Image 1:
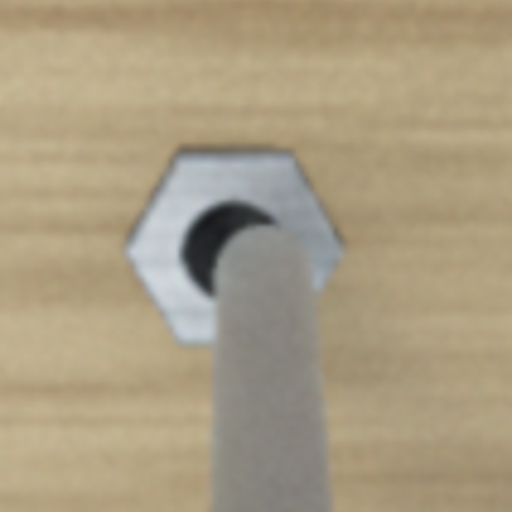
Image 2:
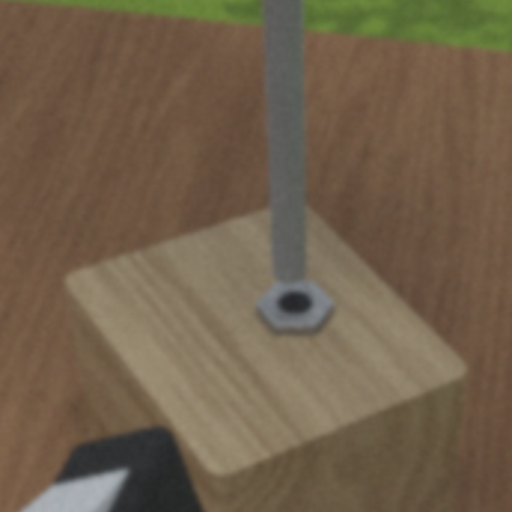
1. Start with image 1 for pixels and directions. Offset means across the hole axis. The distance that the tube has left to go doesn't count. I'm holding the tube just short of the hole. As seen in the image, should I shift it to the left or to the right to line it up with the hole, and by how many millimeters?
To the left, 2.1 mm

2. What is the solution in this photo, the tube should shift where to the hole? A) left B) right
A

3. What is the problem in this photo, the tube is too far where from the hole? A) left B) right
B
